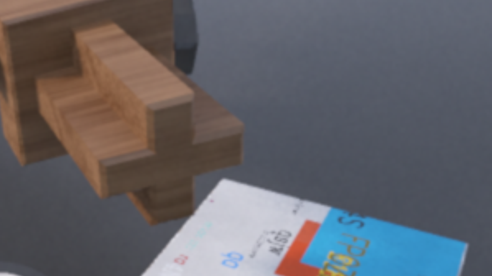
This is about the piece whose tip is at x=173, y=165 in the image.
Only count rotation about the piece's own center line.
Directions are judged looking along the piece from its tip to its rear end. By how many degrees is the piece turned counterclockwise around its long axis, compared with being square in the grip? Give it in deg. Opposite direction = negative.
7.8
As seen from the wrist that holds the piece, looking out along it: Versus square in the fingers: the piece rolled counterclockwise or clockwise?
Clockwise
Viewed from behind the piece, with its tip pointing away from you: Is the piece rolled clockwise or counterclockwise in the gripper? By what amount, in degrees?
Clockwise, 7.8 degrees
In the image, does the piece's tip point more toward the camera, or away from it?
Toward
